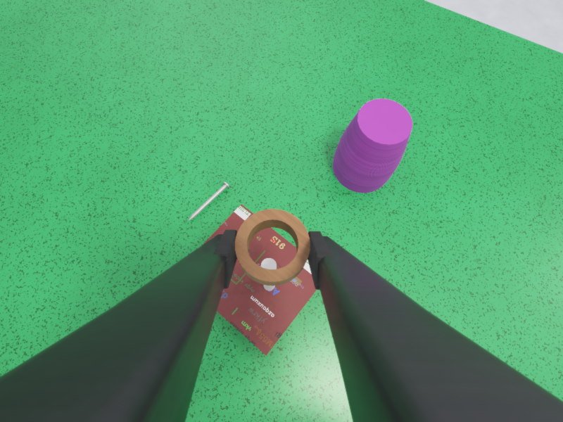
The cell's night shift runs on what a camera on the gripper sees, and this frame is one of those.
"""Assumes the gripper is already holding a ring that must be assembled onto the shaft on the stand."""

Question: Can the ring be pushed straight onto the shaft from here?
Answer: Yes. It's lined up and straight, so guide it straight on.
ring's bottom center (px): [272, 250]
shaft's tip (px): [268, 265]
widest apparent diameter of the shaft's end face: 16 px
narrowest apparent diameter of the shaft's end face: 15 px
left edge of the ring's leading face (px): [237, 250]
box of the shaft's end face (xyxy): [260, 257, 276, 273]
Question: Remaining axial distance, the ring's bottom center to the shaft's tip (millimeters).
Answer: Hard to tell from nearly end-on: probably 22 to 40 mm. A look from the side would settle it.
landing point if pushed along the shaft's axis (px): [272, 268]
